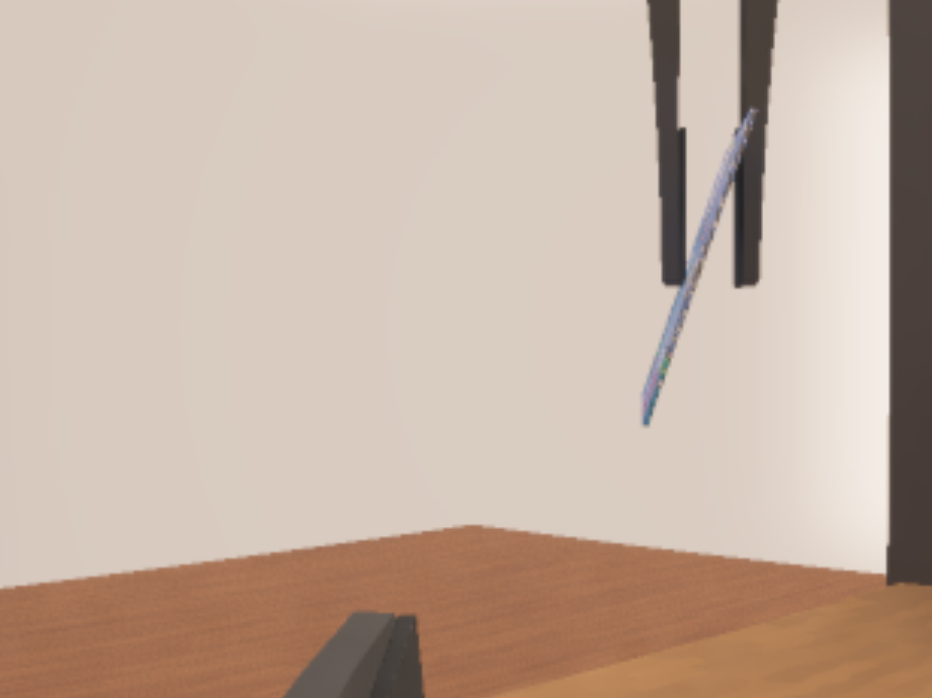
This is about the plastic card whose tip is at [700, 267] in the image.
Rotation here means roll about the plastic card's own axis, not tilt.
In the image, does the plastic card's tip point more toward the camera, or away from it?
toward
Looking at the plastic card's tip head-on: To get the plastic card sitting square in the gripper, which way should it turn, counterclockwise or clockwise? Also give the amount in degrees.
counterclockwise, 19 deg
